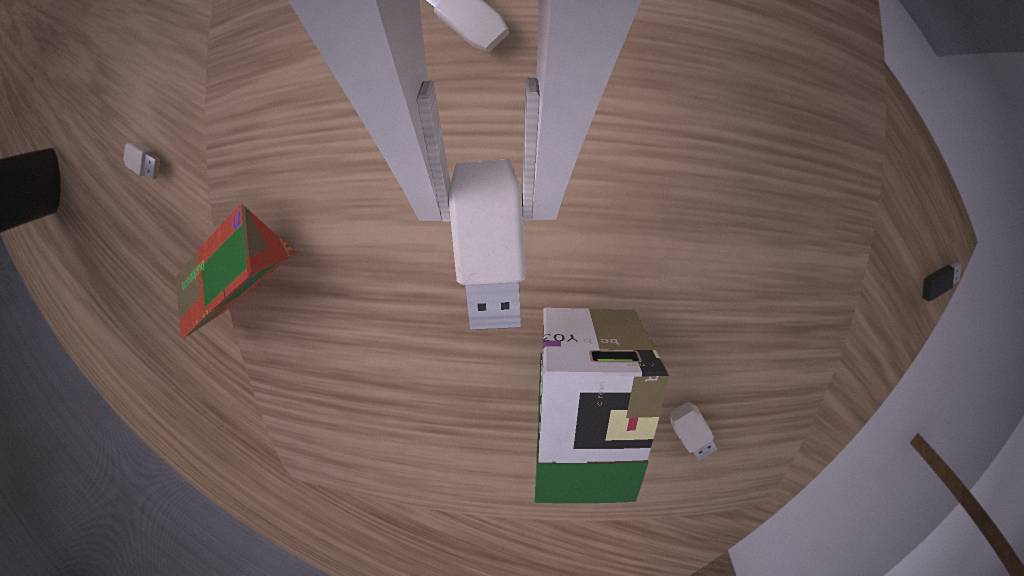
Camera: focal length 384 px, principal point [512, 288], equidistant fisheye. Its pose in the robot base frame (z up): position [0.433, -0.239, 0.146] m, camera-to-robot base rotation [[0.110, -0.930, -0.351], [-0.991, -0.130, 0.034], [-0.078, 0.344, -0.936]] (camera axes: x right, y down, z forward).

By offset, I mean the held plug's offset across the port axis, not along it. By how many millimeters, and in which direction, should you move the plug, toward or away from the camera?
9.8 mm away from the camera
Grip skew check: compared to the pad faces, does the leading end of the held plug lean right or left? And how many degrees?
Right, 3.2°
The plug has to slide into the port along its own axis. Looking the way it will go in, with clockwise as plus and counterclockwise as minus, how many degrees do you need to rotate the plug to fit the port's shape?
+4.5°
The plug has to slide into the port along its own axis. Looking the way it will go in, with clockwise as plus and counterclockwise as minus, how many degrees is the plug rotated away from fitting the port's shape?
-4.5°
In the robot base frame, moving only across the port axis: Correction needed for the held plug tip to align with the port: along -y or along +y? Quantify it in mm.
-y, 30.9 mm
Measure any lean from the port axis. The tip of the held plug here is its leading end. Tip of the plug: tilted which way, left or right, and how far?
3.3° to the right
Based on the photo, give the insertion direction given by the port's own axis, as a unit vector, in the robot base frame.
[-0.99, -0.11, 0.00]
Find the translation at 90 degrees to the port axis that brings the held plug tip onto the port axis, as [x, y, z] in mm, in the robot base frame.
[3.4, -30.9, -7.9]
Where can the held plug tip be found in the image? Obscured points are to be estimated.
[495, 325]
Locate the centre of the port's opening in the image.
[615, 356]
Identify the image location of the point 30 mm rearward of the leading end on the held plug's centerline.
[486, 197]
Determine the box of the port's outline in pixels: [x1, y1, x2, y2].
[591, 351, 639, 361]
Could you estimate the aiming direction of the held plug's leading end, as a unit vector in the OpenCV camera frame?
[0.06, 0.94, 0.33]
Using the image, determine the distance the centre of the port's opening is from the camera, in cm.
10.5 cm
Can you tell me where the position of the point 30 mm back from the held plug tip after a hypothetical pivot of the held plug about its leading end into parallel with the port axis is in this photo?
[493, 196]
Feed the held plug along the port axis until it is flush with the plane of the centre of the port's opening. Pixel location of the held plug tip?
[496, 368]
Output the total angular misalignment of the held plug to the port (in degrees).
3.3°
